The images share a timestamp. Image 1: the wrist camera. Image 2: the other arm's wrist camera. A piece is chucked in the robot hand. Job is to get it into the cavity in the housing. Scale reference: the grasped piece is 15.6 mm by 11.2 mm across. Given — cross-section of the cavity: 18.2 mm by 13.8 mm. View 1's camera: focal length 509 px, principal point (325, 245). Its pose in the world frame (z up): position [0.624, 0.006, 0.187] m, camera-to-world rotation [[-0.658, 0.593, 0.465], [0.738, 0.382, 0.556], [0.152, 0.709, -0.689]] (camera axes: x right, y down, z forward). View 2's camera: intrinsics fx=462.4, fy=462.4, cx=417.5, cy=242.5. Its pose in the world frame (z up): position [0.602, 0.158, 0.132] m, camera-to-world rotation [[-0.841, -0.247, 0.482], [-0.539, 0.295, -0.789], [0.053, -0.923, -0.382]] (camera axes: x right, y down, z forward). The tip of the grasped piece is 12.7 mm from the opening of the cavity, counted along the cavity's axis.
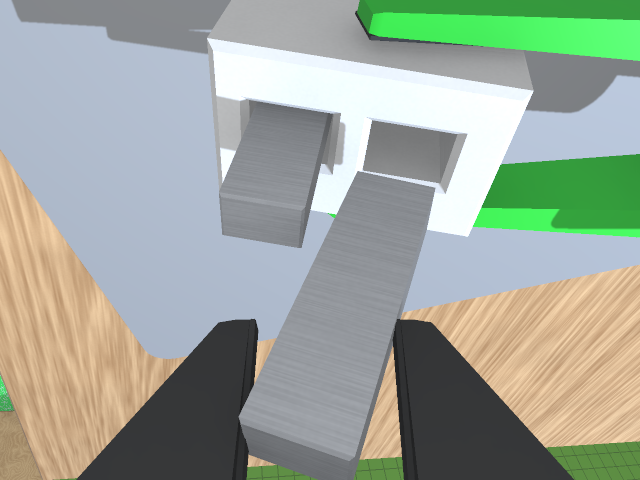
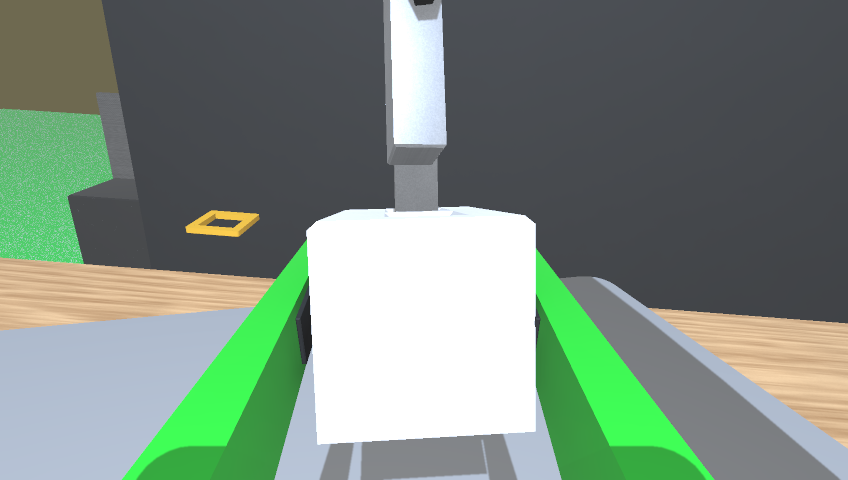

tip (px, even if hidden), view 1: (393, 199)
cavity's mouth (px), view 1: (407, 157)
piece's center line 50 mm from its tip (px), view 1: (309, 421)
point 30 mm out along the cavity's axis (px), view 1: (401, 260)
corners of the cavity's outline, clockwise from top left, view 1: (371, 124), (457, 138), (440, 188), (361, 174)
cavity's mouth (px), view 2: (422, 213)
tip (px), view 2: (415, 156)
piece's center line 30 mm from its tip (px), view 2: (411, 29)
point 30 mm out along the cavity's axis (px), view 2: (419, 75)
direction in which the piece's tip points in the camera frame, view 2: [0.03, 1.00, -0.08]
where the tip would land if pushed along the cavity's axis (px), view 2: (416, 213)
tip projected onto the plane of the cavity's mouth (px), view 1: (396, 160)

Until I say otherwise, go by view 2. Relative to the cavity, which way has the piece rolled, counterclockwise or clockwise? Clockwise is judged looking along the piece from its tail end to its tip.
counterclockwise

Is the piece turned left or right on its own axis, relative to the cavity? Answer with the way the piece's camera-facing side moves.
right

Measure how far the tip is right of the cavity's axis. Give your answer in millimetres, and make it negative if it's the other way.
-1.4

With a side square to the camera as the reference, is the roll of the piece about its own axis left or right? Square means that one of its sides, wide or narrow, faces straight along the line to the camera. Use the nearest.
right

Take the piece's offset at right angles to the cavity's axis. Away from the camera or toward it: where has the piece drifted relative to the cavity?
Away from it

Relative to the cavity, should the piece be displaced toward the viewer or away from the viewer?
Toward the viewer

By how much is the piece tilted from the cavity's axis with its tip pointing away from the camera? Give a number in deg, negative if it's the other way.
-11

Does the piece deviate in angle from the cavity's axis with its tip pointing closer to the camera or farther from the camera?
closer
